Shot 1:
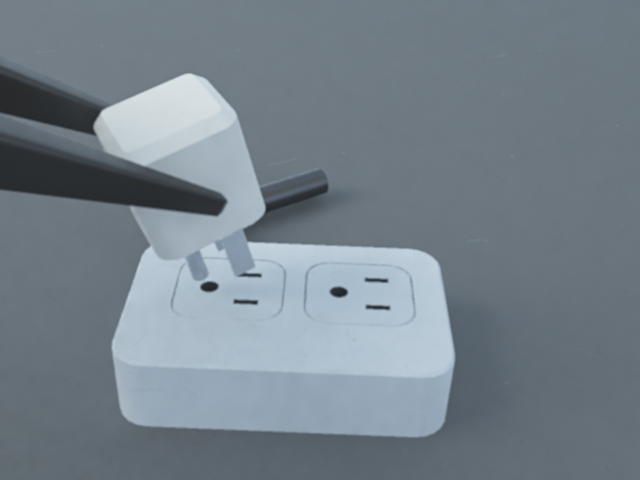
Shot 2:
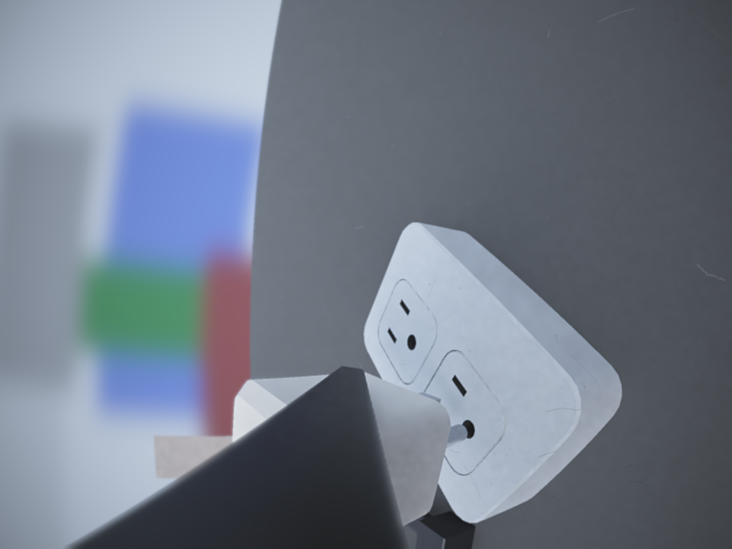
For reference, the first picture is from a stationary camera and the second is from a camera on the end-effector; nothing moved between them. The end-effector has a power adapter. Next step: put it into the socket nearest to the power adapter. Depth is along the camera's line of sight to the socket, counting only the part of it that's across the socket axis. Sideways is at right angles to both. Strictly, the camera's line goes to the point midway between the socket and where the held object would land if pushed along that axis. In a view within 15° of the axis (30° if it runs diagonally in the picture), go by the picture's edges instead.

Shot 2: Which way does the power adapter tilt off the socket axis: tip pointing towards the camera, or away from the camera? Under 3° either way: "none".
away
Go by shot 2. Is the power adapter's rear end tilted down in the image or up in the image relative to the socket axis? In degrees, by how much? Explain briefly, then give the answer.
Tip at (442, 425)
20 mm back along its center line: (392, 441)
If it were straight, that would be at (377, 435)
The difference has a component of 7.8 px down in the image
At about 4.12 px/mm, that's 7.8 / 4.12 = 1.9 mm
Its rear end leans asin(1.9 / 20) = 5° that way, so its tip points up in the image
Answer: down, 5°
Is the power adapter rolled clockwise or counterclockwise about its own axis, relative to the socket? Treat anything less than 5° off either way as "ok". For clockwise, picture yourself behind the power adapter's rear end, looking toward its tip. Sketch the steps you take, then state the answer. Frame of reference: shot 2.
Across its tip, its midline runs from (437, 448) to (447, 400)
Matched to the socket, that would run from (428, 441) to (457, 407)
So it's rolled about 28° counterclockwise
Answer: counterclockwise
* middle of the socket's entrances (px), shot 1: (229, 287)
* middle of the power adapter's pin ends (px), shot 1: (219, 266)
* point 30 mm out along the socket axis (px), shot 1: (227, 197)
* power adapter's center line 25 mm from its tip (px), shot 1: (194, 200)
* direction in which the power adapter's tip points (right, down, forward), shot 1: [0.19, 0.72, 0.67]
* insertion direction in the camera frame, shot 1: [-0.03, 0.83, 0.56]
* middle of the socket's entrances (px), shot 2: (457, 413)
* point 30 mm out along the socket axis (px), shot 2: (363, 426)
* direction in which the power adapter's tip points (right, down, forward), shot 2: [0.72, 0.11, 0.68]
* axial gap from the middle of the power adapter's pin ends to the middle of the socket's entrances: 6.9 mm
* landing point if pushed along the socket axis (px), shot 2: (461, 421)
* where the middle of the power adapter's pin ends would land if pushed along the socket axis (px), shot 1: (220, 286)
